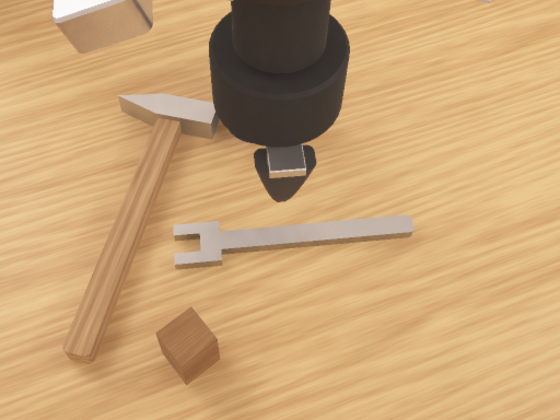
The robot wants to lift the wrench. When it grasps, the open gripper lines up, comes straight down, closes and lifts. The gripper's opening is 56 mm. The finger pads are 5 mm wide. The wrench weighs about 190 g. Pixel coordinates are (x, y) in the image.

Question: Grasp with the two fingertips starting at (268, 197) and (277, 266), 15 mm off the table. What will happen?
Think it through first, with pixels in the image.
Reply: Way in: clear.
Between the pads: nothing. They close 6 mm short of it.
Answer: The fingers miss it, and close on air.
